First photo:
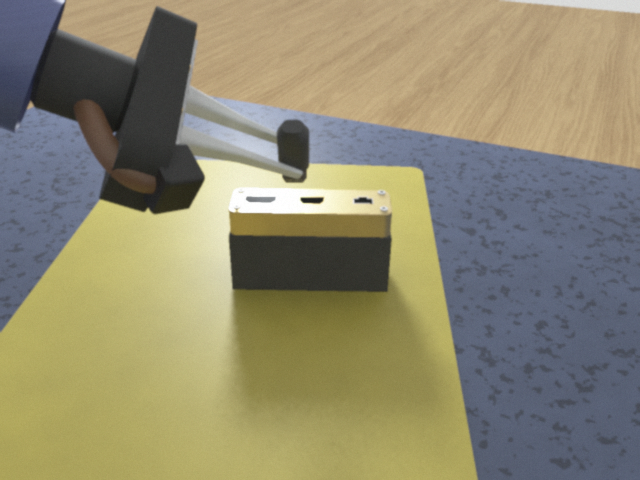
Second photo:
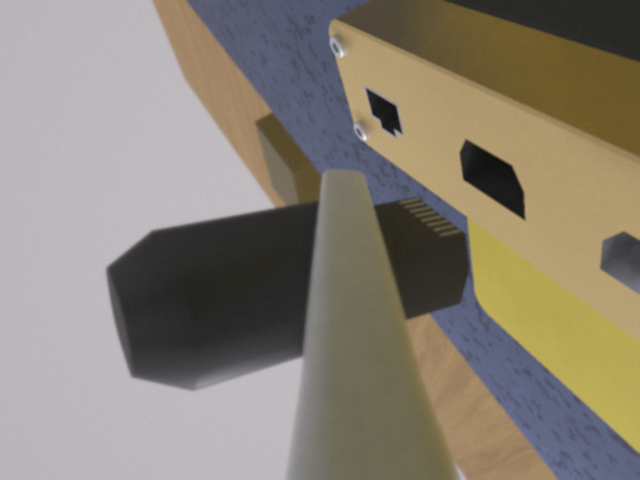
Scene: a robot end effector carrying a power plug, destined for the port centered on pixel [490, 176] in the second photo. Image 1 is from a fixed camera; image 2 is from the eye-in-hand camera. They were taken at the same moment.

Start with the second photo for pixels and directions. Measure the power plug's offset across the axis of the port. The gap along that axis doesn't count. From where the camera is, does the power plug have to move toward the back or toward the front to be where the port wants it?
back
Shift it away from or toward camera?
Away
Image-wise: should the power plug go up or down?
Up
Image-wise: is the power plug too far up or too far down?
Too far down
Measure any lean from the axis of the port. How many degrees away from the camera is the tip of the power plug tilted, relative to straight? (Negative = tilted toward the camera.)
18°
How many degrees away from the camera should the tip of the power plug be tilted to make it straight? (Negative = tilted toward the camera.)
-18°
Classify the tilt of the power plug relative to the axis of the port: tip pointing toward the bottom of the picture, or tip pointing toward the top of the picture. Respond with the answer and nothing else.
Down
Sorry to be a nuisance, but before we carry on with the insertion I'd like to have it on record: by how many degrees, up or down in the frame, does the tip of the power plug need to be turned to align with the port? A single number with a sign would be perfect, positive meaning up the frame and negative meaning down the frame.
+16°
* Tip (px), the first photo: (294, 176)
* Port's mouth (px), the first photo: (311, 200)
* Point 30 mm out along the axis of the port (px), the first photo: (311, 158)
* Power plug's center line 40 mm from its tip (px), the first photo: (292, 132)
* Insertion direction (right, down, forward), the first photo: [-0.01, 0.85, 0.52]
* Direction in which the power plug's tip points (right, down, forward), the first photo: [-0.01, 0.57, 0.82]
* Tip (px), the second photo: (434, 244)
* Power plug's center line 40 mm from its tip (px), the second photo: (165, 310)
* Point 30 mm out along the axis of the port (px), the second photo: (349, 264)
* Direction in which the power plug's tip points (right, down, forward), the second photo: [0.88, -0.19, 0.43]
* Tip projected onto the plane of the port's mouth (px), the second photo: (536, 179)
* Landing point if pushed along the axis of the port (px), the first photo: (294, 203)
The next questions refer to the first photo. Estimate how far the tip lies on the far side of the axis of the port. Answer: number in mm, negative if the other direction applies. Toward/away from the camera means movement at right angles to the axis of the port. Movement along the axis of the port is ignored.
-5
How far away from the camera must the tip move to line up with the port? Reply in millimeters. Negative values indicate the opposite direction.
5
